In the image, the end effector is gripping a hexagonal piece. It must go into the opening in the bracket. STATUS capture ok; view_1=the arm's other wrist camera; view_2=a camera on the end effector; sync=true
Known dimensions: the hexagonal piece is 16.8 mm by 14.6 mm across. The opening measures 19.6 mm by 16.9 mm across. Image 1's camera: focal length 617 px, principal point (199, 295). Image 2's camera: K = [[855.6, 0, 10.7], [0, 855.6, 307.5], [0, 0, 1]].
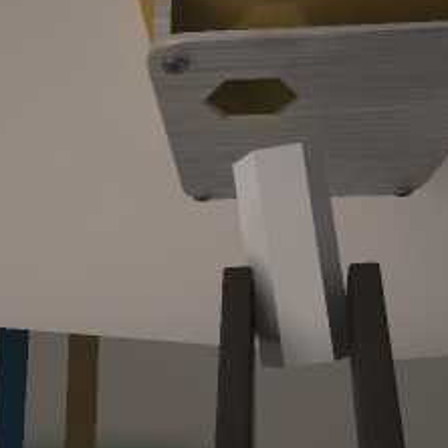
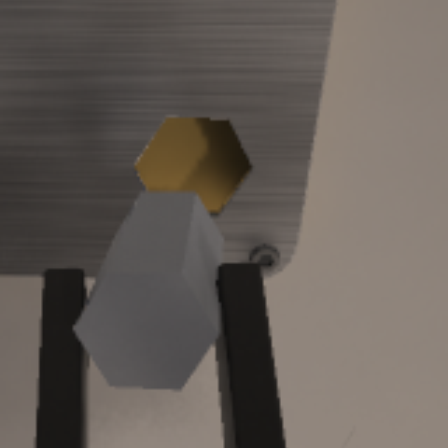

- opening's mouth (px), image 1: (251, 101)
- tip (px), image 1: (277, 157)
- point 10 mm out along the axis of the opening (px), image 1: (252, 148)
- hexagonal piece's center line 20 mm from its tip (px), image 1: (293, 263)
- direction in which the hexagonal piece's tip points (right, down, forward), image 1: [-0.14, -0.99, 0.05]
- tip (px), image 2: (168, 237)
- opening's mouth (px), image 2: (193, 168)
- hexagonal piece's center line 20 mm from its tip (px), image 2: (157, 280)
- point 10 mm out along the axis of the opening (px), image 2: (197, 191)
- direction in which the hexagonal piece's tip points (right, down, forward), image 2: [0.24, -0.36, 0.90]
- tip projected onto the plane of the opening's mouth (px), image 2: (163, 201)
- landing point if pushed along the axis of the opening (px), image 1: (275, 85)

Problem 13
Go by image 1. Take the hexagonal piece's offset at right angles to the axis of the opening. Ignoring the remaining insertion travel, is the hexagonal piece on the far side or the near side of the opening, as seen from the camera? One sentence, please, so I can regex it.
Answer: It is on the near side.

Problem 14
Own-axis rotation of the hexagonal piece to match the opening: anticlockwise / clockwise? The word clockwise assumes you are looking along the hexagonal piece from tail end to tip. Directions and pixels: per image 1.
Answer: clockwise

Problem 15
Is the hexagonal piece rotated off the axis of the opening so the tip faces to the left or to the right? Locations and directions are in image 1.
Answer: left

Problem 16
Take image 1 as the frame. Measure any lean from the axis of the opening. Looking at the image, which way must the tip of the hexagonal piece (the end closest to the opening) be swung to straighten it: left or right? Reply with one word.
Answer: right

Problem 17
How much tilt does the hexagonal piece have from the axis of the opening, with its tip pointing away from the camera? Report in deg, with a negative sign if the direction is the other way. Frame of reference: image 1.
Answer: -8

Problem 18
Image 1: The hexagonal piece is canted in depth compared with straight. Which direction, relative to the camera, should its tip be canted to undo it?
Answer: Away from the camera
